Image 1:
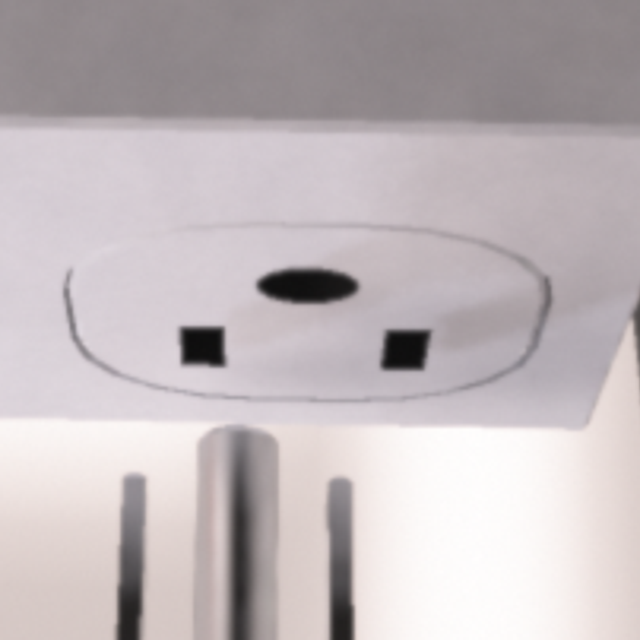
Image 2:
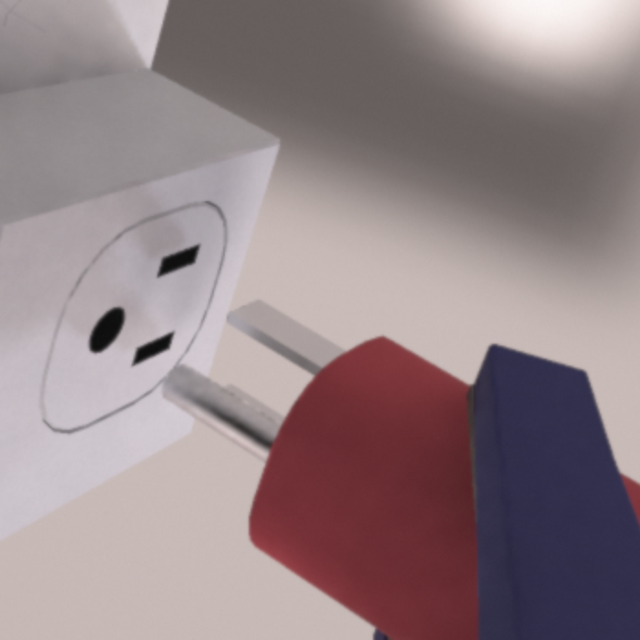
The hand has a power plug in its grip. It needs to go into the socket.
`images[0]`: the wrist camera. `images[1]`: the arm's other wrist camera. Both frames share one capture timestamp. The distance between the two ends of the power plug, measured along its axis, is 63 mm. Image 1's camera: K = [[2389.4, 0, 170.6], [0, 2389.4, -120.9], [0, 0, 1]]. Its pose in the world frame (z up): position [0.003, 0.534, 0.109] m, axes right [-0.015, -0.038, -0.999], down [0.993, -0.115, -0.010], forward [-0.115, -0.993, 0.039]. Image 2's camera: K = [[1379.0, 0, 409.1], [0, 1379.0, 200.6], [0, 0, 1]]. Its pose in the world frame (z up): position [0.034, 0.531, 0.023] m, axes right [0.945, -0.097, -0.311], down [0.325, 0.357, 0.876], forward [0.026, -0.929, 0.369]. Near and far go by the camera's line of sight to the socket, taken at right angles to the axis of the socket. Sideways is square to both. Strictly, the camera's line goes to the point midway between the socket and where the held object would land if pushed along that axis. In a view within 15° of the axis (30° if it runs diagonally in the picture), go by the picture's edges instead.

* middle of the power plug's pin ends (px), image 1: (237, 463)
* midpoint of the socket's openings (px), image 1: (305, 320)
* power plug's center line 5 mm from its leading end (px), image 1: (236, 546)
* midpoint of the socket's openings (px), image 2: (139, 316)
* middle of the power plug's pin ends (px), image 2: (202, 364)
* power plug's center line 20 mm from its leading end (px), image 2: (335, 447)
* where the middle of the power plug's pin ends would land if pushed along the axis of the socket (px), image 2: (154, 334)
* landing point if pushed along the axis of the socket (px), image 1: (239, 343)

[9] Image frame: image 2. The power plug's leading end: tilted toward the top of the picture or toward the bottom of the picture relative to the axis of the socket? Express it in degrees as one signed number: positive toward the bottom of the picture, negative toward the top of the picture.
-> -0.1

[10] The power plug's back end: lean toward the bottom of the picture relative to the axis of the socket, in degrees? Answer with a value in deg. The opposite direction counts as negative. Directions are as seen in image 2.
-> +0.1

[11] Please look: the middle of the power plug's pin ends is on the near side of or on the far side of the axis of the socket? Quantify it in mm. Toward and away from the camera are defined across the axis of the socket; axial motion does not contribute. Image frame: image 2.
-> 5.8 mm to the far side

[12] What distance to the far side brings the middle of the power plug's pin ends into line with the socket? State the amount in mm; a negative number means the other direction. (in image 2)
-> -5.8

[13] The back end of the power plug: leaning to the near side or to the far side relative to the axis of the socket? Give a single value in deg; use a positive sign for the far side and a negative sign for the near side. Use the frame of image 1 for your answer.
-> -0.1

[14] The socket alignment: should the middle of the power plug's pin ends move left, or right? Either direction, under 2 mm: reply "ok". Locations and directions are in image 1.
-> right

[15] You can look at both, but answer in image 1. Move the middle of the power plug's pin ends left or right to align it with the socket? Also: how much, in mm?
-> 4.1 mm right
